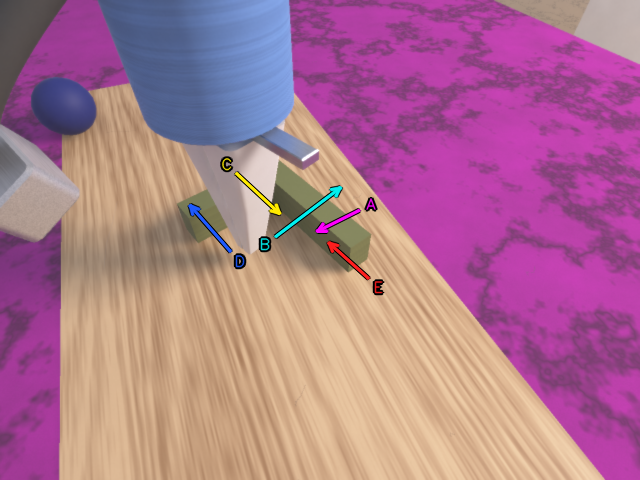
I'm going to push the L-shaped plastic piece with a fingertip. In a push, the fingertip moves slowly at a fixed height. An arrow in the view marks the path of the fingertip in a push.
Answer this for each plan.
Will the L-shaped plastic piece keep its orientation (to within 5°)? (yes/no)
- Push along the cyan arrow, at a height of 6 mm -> no
